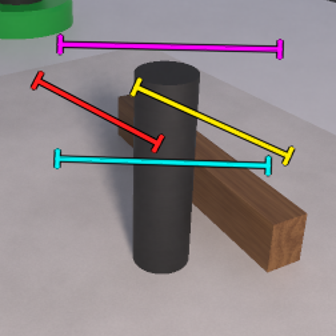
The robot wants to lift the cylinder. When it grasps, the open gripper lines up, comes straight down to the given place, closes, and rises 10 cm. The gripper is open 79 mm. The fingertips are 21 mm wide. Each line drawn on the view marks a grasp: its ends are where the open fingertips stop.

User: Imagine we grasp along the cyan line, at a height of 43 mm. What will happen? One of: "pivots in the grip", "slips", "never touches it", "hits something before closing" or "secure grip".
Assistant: secure grip
